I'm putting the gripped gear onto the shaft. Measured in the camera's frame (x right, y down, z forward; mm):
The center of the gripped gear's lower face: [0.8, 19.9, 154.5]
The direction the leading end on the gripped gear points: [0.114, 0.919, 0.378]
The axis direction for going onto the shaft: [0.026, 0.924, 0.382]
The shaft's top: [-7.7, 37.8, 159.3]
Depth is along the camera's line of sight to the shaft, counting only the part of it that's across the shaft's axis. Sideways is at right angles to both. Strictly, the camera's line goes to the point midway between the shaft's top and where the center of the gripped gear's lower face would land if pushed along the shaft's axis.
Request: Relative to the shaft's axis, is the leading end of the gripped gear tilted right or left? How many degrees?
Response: Right, 5.1 degrees
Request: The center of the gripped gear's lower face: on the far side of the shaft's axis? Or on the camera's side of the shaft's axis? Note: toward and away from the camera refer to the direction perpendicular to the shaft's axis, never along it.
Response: Far side
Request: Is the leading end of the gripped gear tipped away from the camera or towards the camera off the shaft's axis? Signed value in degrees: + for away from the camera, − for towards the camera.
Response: -0.3
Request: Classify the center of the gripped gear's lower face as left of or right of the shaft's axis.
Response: Right
